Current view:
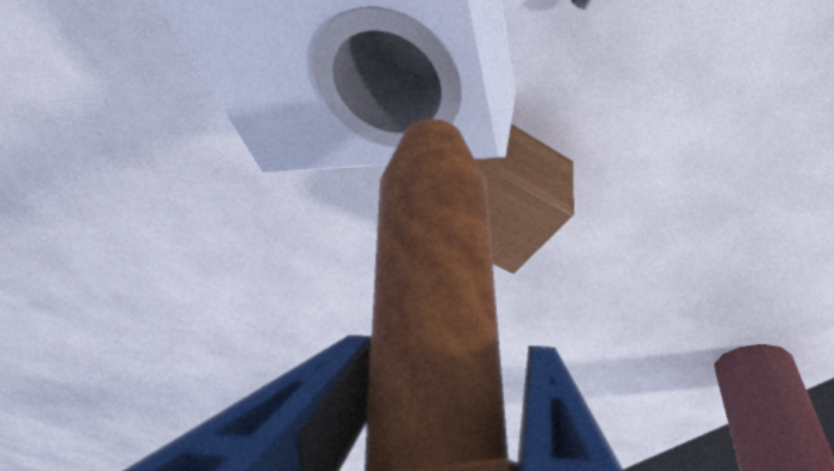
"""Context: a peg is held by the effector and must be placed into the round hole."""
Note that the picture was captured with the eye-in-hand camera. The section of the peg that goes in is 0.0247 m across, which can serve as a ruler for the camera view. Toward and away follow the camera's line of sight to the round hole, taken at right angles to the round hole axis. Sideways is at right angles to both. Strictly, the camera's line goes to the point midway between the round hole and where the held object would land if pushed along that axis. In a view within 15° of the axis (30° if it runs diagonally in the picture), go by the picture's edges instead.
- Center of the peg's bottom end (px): [433, 139]
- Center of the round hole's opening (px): [387, 85]
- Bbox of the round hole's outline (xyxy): [332, 30, 441, 133]
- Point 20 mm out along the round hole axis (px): [365, 123]
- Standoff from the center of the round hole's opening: 19.2 mm
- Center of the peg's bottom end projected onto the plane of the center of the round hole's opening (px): [447, 101]
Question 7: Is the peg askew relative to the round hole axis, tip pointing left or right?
Left
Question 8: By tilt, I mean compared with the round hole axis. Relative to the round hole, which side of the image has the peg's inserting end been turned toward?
Left
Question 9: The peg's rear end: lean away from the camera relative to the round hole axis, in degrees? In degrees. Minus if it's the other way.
9.8
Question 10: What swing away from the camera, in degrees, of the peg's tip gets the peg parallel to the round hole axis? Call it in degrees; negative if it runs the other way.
9.8
